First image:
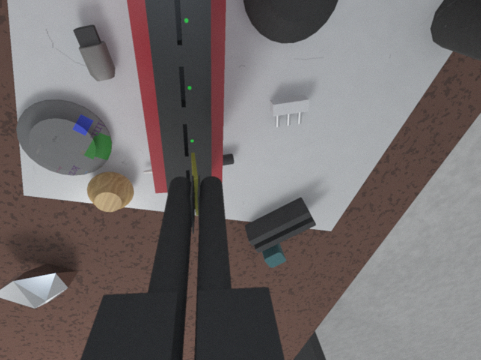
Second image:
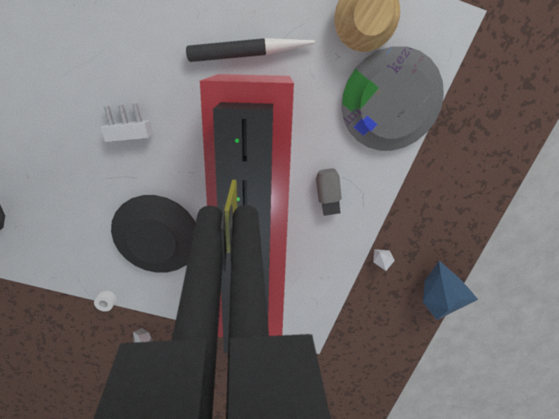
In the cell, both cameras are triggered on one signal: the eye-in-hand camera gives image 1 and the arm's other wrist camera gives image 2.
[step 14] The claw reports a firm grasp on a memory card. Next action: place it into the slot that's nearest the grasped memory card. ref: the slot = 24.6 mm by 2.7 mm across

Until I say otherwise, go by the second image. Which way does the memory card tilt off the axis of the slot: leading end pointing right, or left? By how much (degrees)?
Left, 2 degrees
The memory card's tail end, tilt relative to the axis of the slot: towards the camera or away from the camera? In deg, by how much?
Away, 6 degrees
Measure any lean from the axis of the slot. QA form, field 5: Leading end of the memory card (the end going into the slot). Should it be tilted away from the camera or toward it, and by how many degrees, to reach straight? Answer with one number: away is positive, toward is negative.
6°
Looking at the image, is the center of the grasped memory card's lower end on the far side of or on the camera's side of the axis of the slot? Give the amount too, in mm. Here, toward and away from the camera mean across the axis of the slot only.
Camera's side, 7.6 mm
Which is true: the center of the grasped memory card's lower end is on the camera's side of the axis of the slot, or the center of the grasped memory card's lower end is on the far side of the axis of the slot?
Camera's side
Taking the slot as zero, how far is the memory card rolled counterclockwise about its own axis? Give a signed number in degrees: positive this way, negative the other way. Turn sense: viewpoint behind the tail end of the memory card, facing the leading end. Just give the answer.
0
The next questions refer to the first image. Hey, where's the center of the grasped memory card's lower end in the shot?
(193, 169)
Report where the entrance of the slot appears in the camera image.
(185, 140)
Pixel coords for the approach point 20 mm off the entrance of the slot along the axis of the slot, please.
(187, 156)
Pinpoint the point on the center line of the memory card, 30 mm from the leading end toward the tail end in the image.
(196, 195)
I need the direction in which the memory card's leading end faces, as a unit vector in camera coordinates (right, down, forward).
[-0.17, -0.50, 0.85]
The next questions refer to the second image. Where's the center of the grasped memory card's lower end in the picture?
(235, 199)
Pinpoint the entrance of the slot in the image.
(244, 199)
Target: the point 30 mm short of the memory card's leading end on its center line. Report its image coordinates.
(228, 230)
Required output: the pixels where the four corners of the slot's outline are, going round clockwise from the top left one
(242, 180), (247, 180), (247, 217), (242, 217)
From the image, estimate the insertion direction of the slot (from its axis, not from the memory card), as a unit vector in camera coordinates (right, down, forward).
[0.01, -0.41, 0.91]
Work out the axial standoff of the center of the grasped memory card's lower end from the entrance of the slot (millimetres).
21.8 mm
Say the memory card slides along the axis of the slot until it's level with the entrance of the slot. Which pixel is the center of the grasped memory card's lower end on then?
(238, 185)
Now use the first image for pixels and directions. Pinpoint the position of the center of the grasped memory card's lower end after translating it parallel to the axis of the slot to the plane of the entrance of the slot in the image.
(191, 151)
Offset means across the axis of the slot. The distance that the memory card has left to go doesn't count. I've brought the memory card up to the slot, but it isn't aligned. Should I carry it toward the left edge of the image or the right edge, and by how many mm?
The left edge, 3.2 mm
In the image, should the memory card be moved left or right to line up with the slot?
Left
